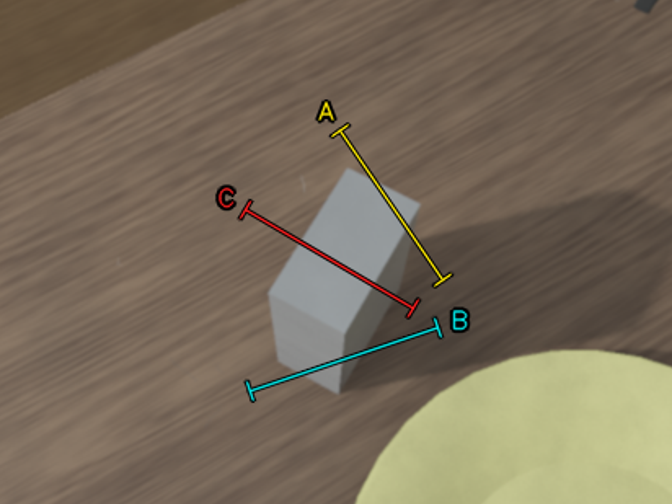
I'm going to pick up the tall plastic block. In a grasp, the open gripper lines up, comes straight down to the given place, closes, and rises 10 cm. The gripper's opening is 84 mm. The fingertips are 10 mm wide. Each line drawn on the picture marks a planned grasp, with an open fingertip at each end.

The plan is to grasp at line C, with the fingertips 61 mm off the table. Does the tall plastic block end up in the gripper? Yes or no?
Yes
